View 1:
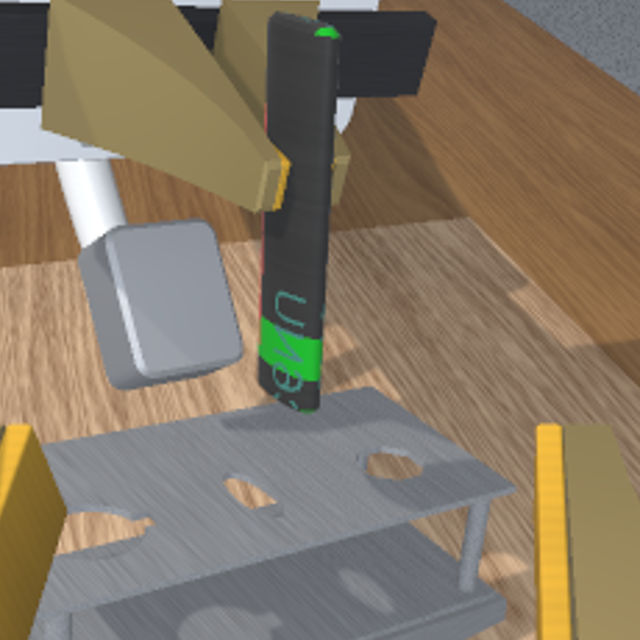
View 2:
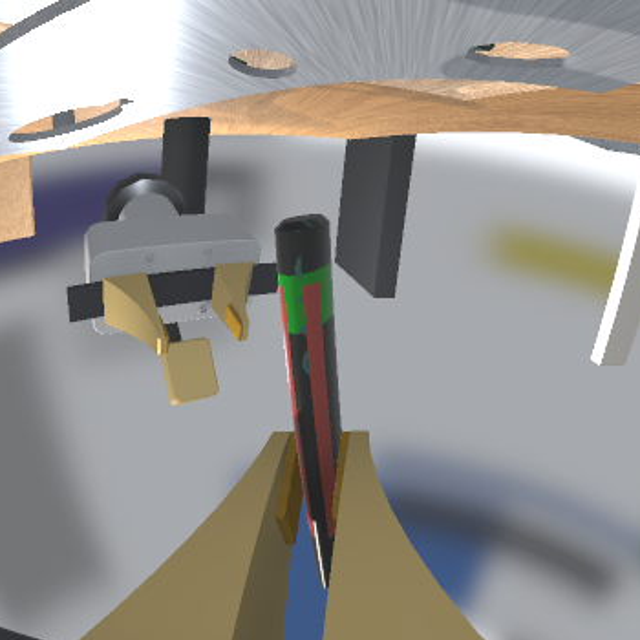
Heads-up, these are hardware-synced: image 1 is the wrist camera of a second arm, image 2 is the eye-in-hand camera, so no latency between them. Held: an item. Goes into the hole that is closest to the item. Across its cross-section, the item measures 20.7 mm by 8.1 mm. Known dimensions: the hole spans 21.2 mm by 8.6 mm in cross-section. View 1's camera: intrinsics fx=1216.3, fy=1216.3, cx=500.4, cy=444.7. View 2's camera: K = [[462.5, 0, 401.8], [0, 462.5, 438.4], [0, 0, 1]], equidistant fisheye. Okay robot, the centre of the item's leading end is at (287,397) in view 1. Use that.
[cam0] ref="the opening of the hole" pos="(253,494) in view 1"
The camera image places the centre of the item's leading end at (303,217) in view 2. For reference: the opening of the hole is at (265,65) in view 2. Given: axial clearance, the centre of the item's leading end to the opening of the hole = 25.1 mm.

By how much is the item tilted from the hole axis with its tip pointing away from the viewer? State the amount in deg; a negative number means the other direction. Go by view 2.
2
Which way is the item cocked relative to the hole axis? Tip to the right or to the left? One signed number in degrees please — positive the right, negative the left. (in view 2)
2
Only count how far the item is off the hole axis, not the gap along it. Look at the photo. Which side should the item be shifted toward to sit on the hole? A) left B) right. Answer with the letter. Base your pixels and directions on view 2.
A
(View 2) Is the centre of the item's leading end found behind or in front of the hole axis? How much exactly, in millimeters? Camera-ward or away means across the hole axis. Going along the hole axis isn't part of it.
Behind, 4.2 mm
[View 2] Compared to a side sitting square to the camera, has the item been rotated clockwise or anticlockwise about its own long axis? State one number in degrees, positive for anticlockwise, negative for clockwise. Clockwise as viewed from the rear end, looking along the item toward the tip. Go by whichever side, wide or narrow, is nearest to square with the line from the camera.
12
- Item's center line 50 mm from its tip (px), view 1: (297,156)
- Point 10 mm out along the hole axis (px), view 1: (256,453)
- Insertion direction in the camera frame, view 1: [-0.16, 0.89, 0.43]
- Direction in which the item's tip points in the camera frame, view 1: [-0.11, 0.89, 0.43]
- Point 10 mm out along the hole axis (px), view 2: (268,127)
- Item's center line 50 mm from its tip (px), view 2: (324,475)
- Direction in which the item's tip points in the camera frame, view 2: [0.00, -0.86, -0.52]
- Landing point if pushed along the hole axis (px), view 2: (293,68)
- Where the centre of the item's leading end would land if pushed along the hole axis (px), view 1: (277,501)
